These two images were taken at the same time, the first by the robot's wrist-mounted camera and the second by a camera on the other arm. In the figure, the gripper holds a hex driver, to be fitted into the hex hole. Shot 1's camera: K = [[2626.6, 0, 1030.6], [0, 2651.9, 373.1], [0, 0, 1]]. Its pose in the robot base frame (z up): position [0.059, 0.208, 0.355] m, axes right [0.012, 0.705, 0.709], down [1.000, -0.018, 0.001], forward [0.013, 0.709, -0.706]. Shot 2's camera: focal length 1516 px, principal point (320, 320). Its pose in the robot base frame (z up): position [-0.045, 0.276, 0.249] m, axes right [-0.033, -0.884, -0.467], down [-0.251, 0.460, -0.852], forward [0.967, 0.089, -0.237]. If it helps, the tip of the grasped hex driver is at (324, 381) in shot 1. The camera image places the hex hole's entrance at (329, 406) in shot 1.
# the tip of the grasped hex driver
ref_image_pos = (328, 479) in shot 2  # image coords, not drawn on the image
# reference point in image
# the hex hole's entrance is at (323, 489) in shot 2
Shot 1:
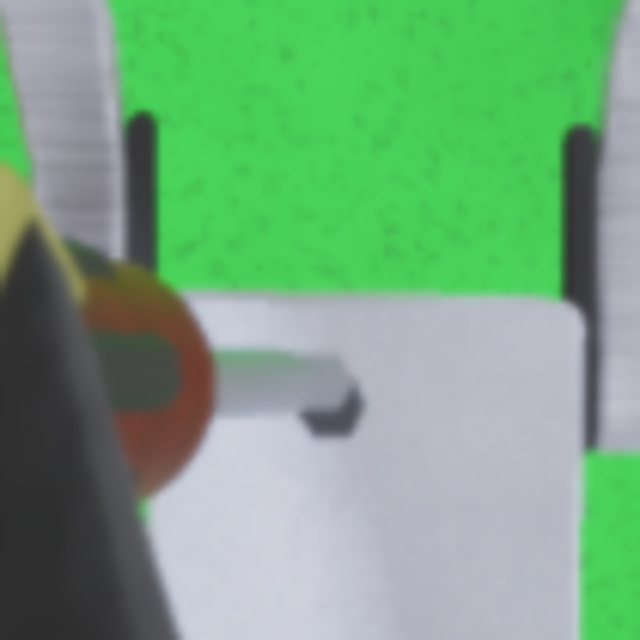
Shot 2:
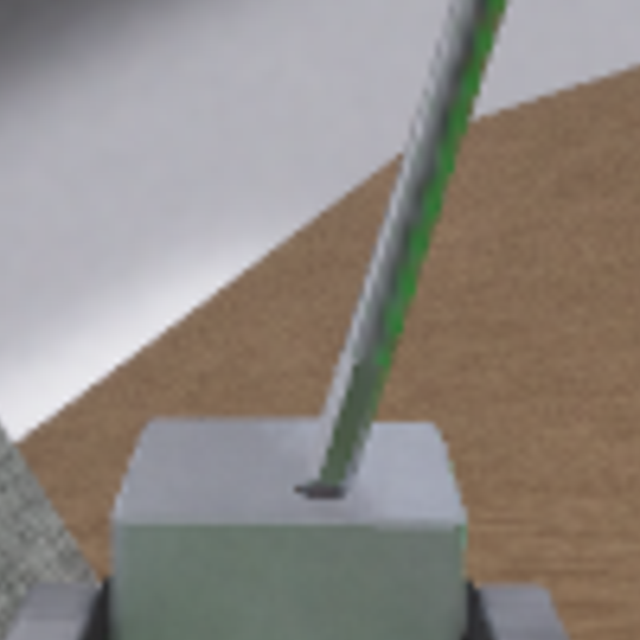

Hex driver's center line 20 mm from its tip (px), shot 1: (228, 383)
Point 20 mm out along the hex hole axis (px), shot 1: (340, 428)
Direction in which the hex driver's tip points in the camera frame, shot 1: [-0.01, 0.00, 1.00]
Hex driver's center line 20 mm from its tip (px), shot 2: (408, 226)
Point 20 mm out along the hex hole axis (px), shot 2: (326, 227)
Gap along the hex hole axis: 1.3 mm
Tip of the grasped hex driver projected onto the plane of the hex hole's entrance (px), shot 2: (328, 495)
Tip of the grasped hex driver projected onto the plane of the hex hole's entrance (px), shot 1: (324, 380)
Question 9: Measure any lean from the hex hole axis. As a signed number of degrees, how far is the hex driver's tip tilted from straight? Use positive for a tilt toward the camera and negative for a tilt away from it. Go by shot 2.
-2°
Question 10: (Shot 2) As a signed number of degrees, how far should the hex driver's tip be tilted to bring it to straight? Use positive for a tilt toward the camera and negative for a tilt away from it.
+2°
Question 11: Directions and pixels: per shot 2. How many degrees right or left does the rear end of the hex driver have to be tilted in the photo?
16° left.
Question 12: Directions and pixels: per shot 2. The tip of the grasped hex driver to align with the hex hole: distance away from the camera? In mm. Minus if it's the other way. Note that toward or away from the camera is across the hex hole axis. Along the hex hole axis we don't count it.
1.6
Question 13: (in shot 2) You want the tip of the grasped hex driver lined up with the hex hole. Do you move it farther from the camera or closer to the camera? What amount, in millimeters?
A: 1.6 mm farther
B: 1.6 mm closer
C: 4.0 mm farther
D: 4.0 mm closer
A
